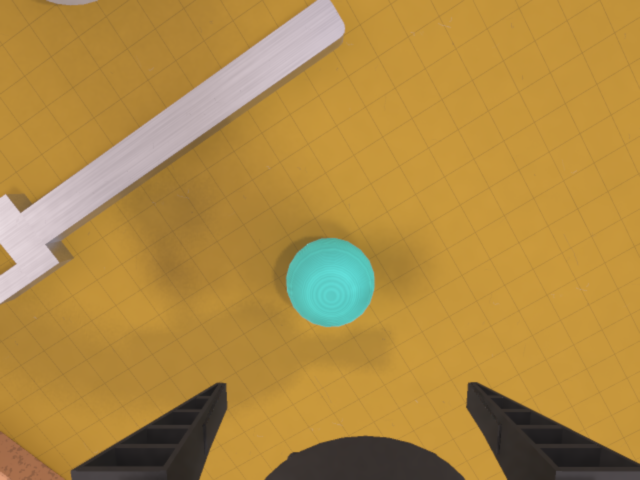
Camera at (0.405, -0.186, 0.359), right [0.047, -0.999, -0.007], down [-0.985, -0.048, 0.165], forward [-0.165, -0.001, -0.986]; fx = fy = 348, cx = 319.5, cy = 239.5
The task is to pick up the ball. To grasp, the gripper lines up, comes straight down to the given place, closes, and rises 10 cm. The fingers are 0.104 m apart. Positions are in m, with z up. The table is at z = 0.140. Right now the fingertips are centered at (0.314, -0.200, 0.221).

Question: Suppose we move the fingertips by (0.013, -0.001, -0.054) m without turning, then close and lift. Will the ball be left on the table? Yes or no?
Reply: Yes
